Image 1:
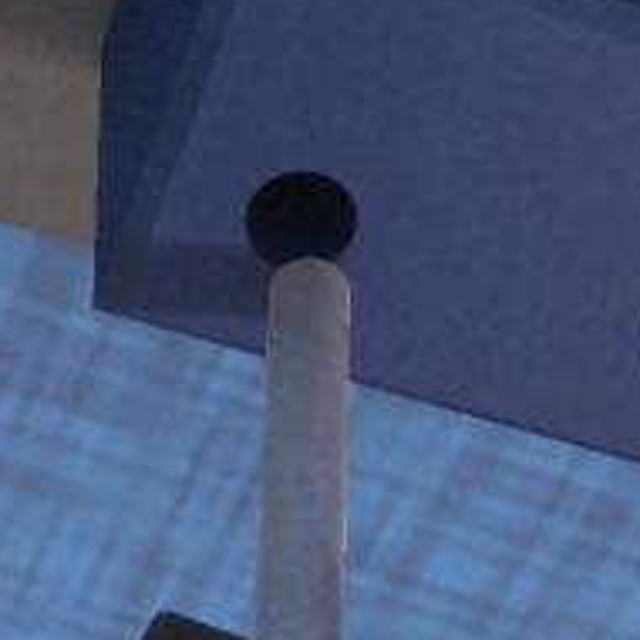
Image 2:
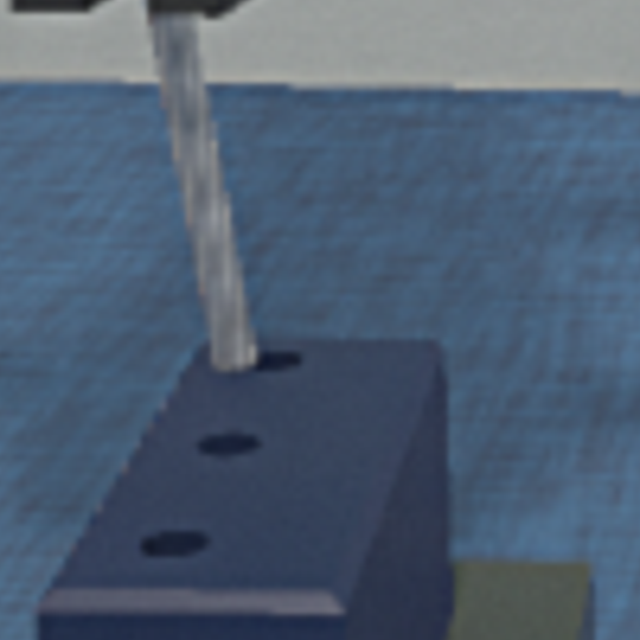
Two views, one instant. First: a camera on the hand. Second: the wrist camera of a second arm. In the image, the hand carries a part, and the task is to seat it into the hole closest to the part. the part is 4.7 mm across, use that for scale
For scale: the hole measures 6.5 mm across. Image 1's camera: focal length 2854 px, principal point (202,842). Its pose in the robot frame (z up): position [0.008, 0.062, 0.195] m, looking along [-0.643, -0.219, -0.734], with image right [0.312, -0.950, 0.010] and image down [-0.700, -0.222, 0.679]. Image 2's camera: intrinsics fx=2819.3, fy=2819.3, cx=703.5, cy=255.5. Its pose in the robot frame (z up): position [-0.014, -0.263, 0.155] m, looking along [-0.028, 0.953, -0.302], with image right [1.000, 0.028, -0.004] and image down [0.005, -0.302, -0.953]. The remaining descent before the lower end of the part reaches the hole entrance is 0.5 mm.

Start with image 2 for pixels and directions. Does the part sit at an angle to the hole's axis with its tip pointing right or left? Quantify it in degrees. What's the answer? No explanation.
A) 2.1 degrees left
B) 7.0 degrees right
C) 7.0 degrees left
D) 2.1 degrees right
B

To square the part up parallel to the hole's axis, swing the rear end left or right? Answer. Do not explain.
Right

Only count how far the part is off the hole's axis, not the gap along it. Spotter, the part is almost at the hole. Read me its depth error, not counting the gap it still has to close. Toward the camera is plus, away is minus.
+1 mm

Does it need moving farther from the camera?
Yes.

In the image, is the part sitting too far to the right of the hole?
No

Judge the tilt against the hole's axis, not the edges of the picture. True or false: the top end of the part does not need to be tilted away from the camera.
True

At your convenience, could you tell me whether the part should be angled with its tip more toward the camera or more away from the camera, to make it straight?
Away
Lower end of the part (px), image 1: (309,290)
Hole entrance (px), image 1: (301,221)
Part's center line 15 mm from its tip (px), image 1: (303,462)
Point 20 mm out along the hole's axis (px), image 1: (314,419)
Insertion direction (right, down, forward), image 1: [-0.01, -0.68, 0.73]
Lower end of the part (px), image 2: (235,362)
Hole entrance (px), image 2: (274,360)
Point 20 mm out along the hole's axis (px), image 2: (264,186)
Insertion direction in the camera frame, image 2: [0.00, 0.95, 0.30]
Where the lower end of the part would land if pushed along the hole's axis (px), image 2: (235,366)
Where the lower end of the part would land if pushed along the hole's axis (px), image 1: (309,286)
